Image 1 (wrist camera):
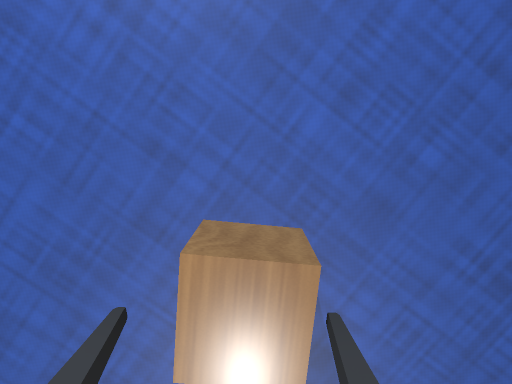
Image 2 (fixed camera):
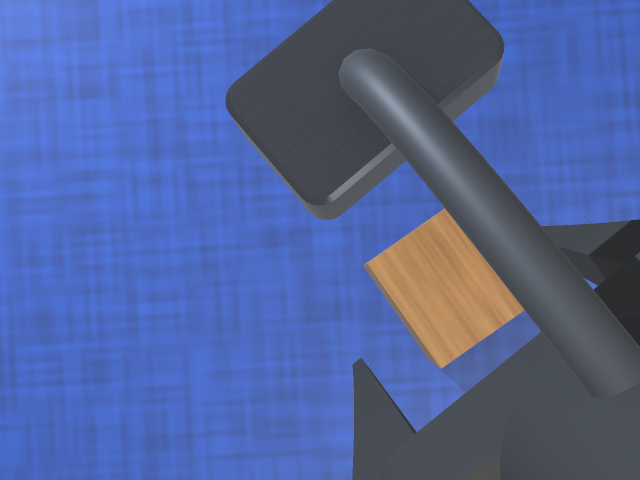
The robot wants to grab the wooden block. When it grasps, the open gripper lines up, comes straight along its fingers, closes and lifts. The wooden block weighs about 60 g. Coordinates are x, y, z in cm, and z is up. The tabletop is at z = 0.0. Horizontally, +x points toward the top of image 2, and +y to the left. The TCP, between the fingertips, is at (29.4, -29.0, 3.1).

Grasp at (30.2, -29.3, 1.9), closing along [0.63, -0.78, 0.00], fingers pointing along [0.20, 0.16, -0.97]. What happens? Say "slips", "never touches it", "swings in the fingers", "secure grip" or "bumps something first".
secure grip
